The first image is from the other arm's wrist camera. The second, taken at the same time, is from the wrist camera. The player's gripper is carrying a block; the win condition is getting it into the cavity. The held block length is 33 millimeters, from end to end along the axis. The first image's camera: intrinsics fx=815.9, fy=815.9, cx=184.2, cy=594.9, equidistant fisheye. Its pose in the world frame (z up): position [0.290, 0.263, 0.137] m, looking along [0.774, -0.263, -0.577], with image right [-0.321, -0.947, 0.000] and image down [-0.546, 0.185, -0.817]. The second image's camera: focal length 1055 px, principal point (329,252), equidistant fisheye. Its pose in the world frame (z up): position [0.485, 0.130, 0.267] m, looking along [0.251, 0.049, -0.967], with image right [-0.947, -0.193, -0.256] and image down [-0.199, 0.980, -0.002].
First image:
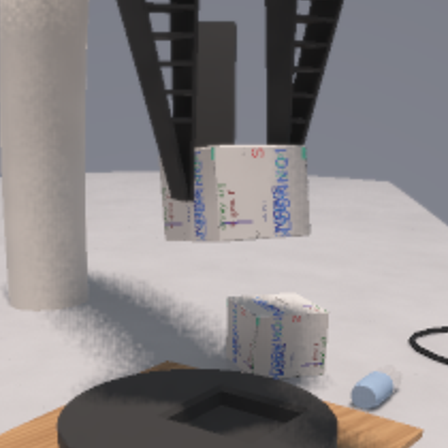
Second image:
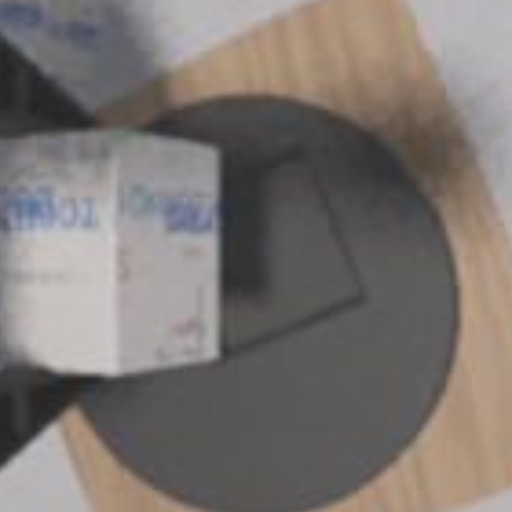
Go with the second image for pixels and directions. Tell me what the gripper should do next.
Swing the block's tail end 8.4 degrees toward the viewer, pivoting on its leading end. Roll it 23.0 degrees anticlockwise, as seen from its tail end. Shift the block 0.20 cm toward the viewer. Then slide it straight in.
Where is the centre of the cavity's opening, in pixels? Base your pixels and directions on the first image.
(234,411)
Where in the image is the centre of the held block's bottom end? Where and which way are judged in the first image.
(236,237)
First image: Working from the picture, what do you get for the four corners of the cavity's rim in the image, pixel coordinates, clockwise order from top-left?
(163,415), (221,386), (303,409), (249,440)
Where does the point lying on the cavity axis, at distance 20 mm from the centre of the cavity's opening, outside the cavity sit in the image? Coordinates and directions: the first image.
(235,364)
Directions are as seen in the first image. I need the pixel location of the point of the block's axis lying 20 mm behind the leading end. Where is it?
(233,184)
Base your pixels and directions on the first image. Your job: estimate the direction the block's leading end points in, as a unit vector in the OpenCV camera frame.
[0.07, 0.88, 0.47]
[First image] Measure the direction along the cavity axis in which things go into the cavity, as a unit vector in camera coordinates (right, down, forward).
[0.00, 0.82, 0.58]
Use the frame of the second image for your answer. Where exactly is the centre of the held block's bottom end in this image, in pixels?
(131,252)
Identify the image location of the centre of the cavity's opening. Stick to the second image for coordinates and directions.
(257,253)
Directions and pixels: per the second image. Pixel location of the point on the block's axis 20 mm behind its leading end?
(68,252)
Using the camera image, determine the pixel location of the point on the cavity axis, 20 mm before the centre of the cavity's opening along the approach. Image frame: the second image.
(230,253)
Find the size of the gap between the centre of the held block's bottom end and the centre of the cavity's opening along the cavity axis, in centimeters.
6.97
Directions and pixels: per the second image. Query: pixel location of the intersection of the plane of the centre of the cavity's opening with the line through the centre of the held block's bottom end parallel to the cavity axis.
(250,252)
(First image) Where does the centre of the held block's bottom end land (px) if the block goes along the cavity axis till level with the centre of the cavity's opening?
(232,410)
